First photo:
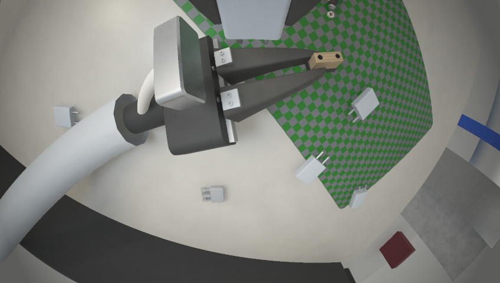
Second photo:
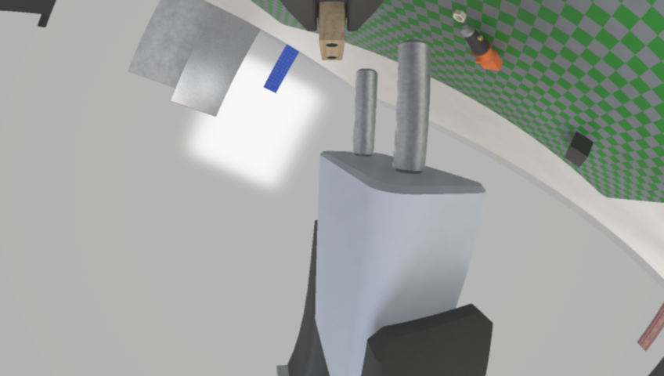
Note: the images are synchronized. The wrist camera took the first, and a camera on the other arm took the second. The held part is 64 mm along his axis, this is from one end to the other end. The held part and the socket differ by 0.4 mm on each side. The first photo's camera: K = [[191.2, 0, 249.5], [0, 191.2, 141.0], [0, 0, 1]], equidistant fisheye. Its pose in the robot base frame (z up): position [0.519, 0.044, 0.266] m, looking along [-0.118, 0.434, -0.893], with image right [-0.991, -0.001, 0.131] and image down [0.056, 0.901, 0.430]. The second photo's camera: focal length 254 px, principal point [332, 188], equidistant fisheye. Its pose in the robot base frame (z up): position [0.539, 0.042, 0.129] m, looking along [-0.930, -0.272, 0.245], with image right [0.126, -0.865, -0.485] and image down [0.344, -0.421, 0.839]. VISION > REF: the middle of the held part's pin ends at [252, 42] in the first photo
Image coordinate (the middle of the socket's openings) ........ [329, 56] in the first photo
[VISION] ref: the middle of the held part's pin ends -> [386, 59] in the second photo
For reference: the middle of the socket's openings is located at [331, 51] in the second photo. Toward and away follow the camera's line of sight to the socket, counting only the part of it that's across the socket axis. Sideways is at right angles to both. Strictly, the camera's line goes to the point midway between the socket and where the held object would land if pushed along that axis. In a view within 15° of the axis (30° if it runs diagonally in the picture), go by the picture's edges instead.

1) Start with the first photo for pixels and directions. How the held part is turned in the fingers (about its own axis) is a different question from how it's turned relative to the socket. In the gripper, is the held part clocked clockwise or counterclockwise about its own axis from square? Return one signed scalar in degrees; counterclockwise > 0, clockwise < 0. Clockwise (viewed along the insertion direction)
0

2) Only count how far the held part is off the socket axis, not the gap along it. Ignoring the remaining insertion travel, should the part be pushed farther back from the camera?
Yes.

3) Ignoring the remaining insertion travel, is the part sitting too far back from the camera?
No.

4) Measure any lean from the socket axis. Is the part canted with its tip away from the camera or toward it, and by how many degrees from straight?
Tip away from the camera, 2°

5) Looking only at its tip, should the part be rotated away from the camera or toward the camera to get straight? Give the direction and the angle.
Toward the camera, 2°

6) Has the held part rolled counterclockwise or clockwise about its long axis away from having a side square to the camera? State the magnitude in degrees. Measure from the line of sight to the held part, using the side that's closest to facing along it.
0°

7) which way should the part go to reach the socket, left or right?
right

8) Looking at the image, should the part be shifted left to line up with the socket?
No

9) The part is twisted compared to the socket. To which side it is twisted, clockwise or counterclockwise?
Clockwise

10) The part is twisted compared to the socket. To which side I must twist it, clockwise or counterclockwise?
Counterclockwise

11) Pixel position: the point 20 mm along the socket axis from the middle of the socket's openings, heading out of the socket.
[337, 46]

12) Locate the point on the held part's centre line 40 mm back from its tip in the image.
[253, 10]

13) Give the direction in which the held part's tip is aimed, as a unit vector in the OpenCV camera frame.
[0.00, 0.00, 1.00]

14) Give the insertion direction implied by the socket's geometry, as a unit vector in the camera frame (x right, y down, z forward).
[0.01, 0.04, 1.00]

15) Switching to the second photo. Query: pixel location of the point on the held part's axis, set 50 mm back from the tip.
[363, 316]

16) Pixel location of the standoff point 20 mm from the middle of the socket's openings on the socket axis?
[331, 94]

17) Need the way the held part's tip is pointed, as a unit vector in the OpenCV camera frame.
[0.05, -0.97, -0.23]

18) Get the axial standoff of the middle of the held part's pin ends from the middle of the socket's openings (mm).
23.7 mm

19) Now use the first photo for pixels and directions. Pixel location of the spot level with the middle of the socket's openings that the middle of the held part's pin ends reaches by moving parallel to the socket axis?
[252, 56]
